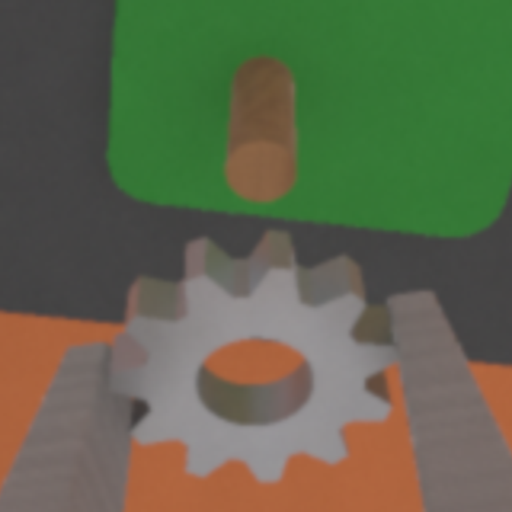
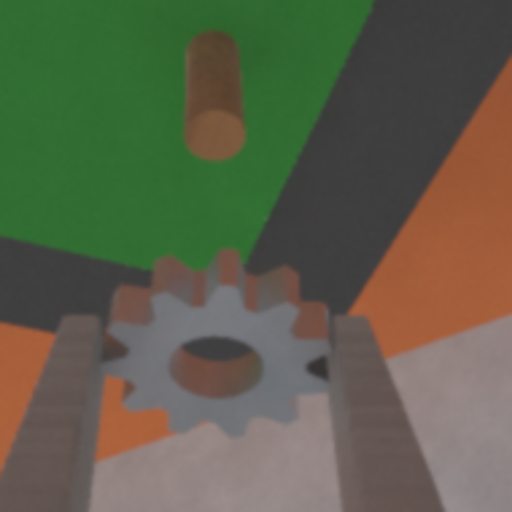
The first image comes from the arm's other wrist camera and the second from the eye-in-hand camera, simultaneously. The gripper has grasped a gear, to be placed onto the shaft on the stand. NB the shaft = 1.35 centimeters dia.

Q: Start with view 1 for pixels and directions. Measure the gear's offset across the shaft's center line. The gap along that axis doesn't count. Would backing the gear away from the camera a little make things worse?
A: No
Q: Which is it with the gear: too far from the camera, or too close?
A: Too close to the camera, 4.4 mm.
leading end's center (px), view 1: (253, 343)
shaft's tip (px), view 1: (261, 172)
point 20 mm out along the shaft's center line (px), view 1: (259, 232)
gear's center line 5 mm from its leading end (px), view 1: (254, 367)
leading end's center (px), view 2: (217, 331)
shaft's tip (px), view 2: (215, 136)
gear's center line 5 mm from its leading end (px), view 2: (216, 353)
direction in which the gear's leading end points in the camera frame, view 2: [0.03, -0.62, 0.78]
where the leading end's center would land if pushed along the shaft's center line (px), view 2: (213, 152)
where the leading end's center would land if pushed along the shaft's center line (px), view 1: (258, 151)
